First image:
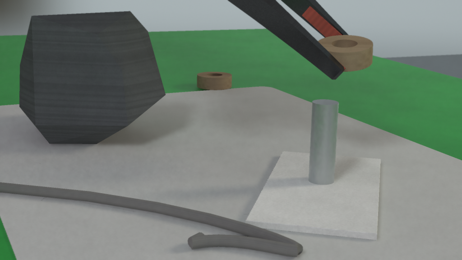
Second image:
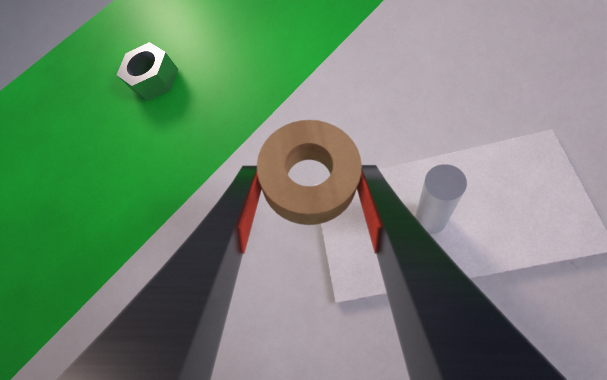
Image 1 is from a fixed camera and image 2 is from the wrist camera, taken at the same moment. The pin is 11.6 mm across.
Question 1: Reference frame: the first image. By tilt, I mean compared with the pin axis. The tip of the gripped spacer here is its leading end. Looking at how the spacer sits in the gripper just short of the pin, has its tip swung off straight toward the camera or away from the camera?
Its tip has swung 11° away from the camera.
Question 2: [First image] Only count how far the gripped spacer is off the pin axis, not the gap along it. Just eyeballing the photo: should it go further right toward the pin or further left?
It should go further left.
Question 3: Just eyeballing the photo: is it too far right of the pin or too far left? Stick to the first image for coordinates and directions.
It's too far right.
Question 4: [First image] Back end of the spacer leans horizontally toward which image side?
Left
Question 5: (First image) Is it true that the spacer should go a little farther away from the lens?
No
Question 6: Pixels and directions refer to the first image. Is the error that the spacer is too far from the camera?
Yes
